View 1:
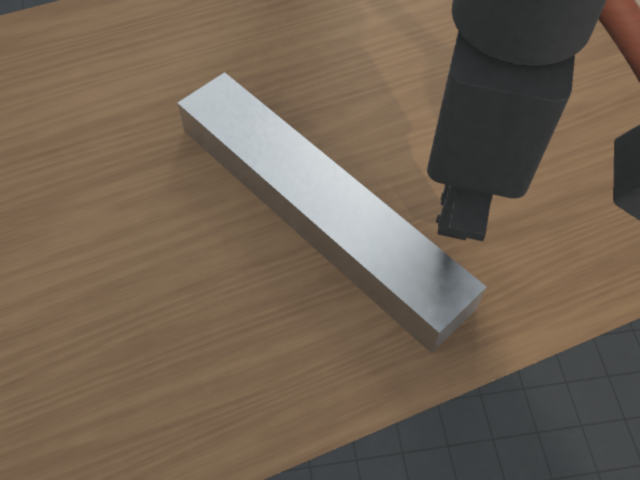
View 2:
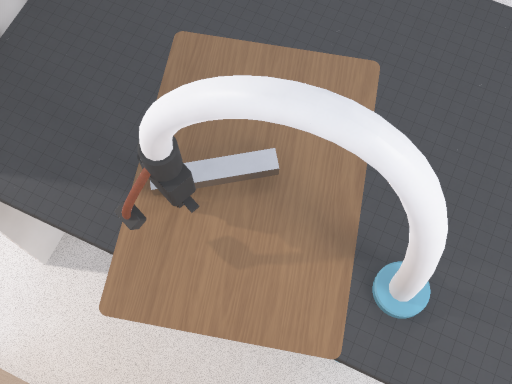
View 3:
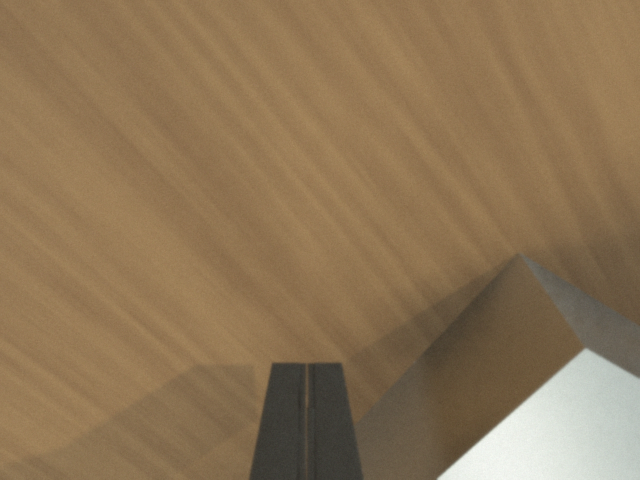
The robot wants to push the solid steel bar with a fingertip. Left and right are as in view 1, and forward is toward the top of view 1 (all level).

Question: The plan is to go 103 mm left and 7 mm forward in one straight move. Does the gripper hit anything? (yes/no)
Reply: yes
